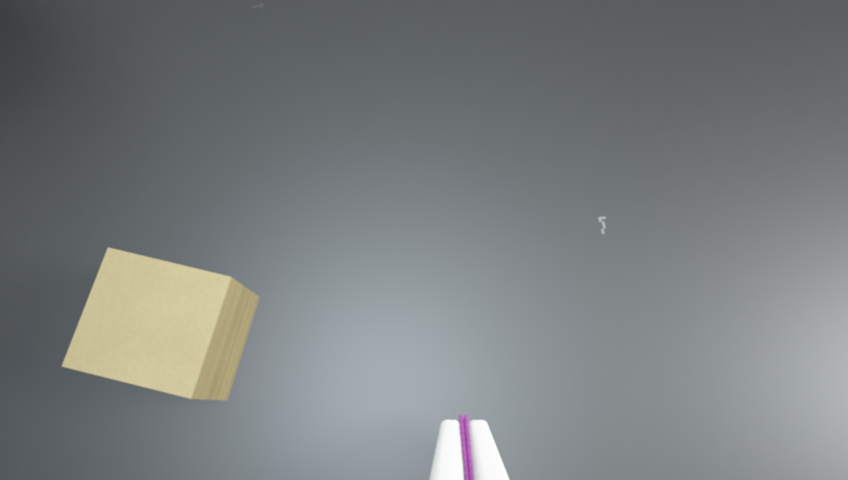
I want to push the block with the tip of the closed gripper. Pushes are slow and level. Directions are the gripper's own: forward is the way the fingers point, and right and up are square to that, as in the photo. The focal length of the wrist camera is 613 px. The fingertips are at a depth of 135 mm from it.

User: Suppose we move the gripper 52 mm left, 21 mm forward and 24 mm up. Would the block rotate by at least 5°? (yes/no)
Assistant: yes
